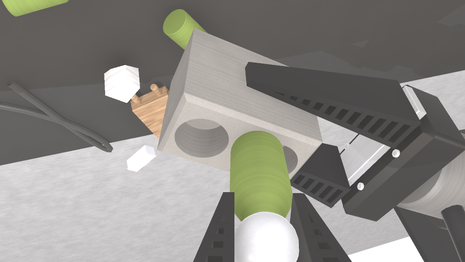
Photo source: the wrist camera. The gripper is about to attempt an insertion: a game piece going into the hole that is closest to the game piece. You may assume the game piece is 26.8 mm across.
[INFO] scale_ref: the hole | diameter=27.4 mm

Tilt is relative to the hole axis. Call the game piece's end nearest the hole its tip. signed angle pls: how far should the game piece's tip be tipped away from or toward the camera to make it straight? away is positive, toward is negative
-16°
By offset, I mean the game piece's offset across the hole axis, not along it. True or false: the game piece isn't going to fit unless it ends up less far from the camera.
False
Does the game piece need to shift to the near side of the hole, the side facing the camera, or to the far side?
far
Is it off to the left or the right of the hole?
left
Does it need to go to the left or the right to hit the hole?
right
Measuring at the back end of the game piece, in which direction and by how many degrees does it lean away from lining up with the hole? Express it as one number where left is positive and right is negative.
-2°
